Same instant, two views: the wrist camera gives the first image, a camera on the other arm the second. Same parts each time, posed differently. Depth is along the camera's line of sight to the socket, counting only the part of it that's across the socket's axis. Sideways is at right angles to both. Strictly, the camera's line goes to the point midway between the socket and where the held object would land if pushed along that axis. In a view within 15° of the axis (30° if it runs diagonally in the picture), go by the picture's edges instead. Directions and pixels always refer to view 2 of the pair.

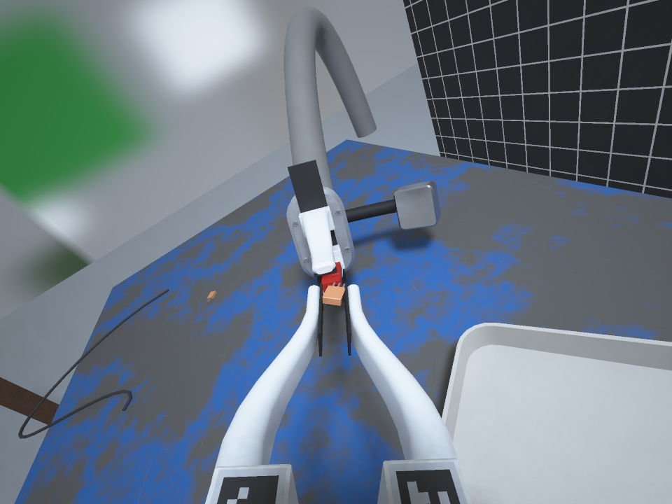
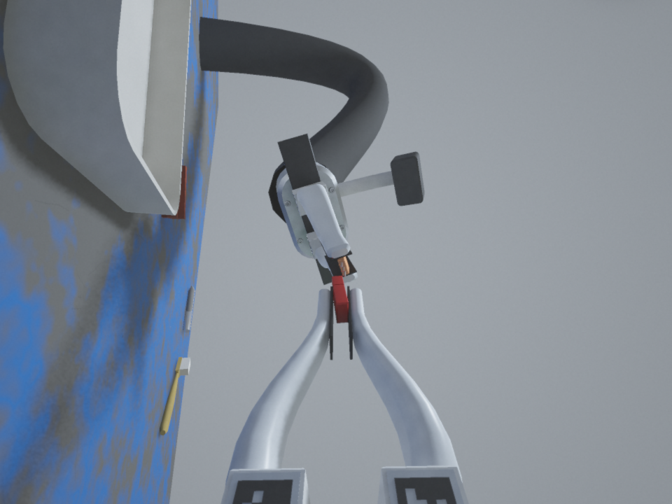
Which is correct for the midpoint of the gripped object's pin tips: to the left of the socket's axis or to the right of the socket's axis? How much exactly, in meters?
0.0043 m right

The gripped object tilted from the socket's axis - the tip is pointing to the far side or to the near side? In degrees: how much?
11° to the near side

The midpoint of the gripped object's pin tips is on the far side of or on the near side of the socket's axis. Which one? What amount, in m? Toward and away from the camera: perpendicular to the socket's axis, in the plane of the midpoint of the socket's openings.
0.0045 m to the near side

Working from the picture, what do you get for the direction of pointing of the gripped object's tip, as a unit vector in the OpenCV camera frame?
[-0.03, 0.25, -0.97]

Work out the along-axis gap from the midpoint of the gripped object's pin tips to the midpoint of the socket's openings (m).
0.0047

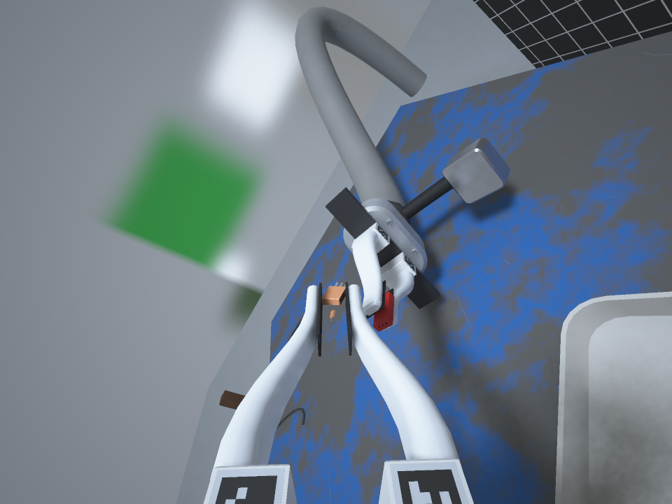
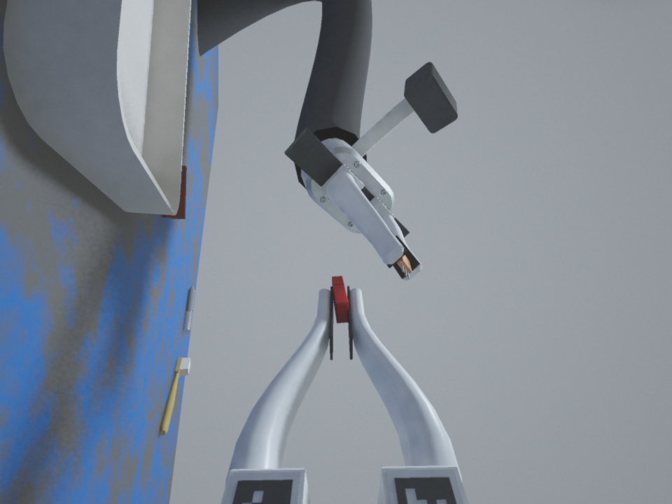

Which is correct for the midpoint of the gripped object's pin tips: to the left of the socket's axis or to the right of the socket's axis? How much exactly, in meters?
0.0334 m right

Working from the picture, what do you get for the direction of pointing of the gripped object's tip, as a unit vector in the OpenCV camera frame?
[-0.10, 0.46, -0.88]

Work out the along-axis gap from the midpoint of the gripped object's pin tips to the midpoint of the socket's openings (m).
0.0010

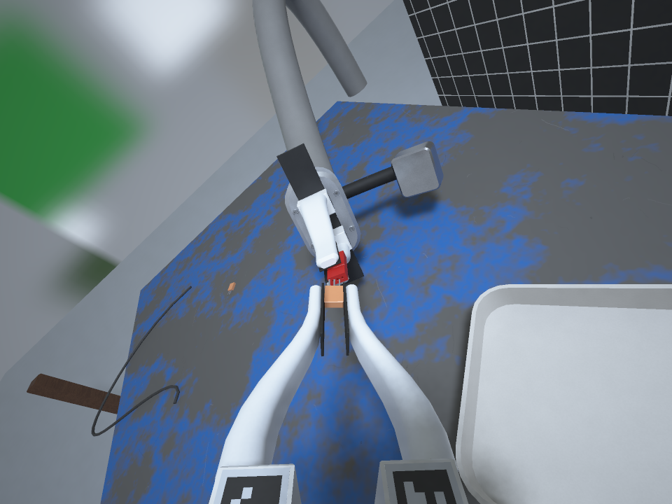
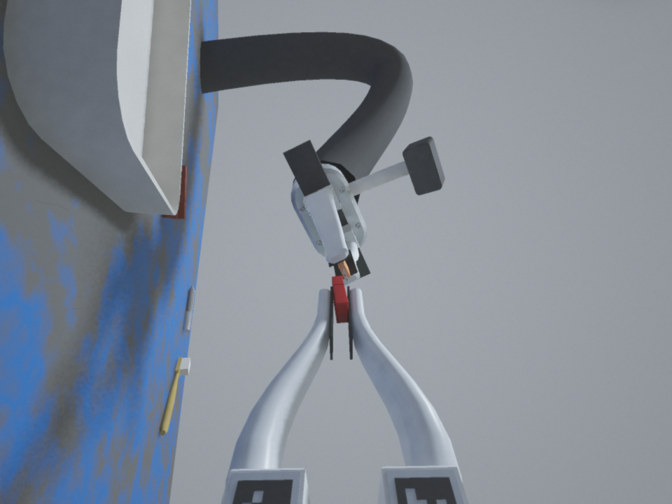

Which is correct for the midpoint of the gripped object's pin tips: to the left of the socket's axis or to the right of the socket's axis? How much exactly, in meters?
0.0050 m right

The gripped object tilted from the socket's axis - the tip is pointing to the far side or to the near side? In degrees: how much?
2° to the near side

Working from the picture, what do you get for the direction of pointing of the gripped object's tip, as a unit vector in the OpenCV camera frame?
[0.08, 0.38, -0.92]

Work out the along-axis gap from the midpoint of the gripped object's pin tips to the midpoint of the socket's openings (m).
0.0070

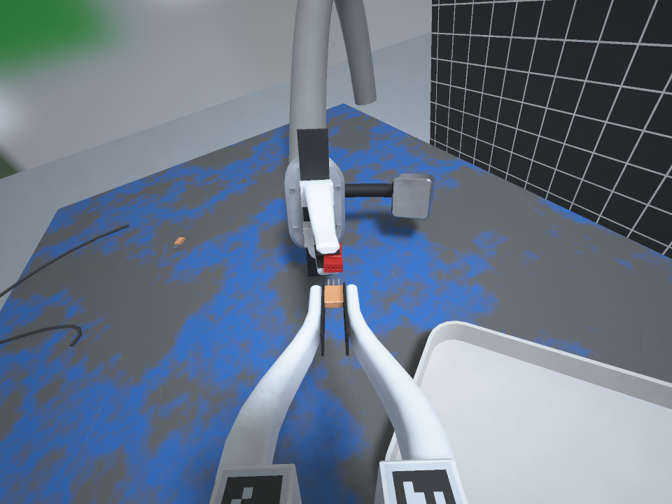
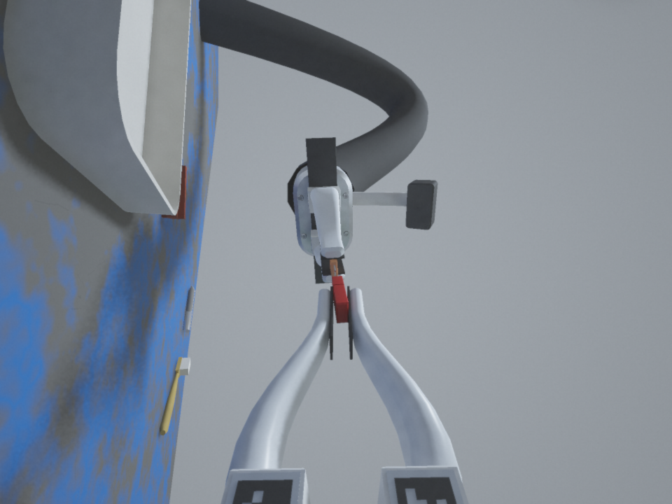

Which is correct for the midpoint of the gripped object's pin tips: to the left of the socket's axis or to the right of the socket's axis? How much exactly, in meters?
0.0000 m

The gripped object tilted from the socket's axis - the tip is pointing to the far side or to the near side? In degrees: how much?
0°

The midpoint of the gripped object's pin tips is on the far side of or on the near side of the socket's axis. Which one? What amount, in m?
0.0000 m

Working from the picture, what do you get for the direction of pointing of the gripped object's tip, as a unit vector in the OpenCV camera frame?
[0.10, 0.40, -0.91]

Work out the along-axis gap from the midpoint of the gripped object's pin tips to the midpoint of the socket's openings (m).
0.0105

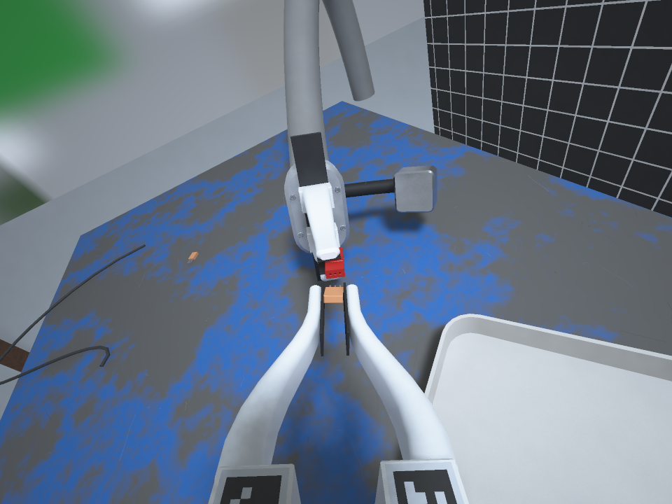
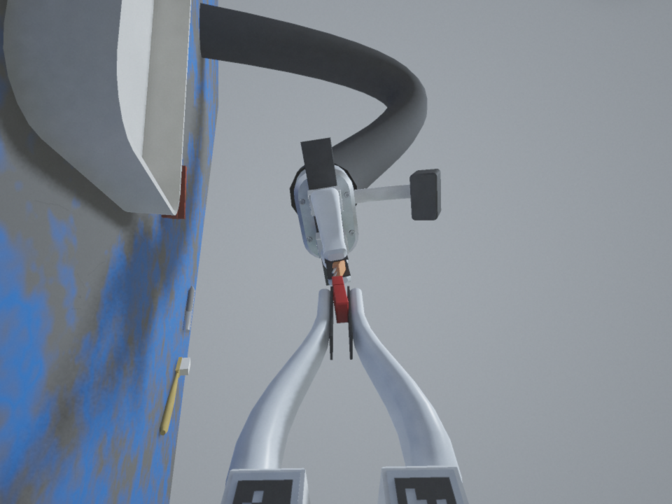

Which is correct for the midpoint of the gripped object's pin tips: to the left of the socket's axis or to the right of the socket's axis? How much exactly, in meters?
0.0013 m left

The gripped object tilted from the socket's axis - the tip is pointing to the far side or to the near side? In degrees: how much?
4° to the near side

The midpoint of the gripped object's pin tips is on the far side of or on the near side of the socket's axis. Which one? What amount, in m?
0.0001 m to the far side

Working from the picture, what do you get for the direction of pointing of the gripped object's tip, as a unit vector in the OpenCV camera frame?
[-0.24, 0.38, -0.89]

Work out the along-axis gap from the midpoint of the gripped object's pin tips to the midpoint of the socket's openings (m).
0.0088

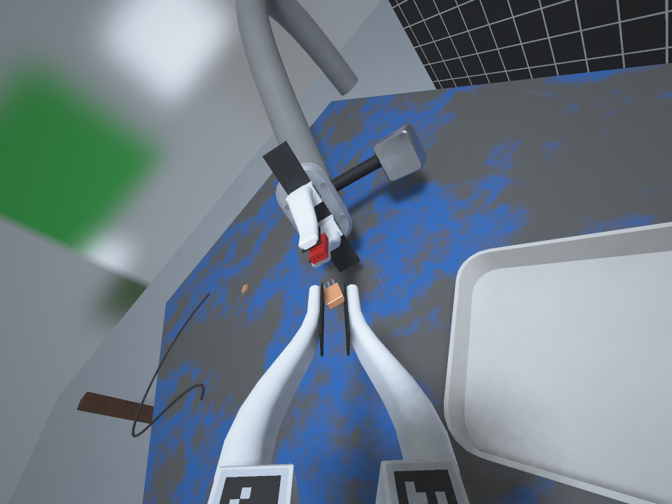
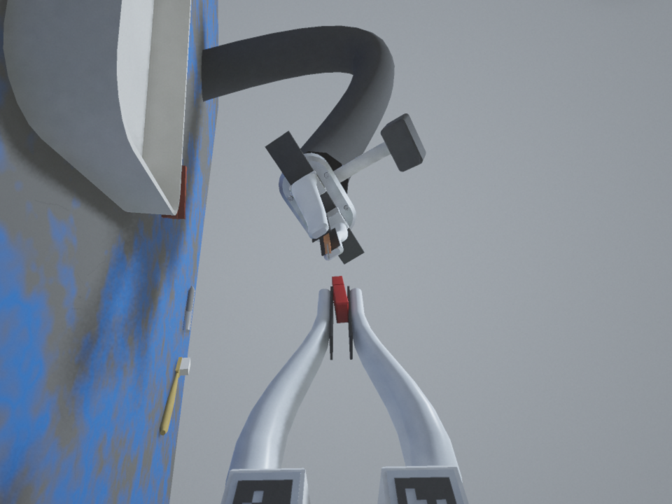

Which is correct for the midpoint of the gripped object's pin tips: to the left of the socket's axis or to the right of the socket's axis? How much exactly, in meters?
0.0018 m left

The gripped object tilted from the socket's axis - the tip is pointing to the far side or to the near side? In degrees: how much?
13° to the far side

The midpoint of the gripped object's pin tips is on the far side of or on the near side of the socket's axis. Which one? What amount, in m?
0.0055 m to the near side

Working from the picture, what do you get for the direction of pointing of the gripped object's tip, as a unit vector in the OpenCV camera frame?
[0.10, 0.61, -0.79]

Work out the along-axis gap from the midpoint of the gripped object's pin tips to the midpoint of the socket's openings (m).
0.0254
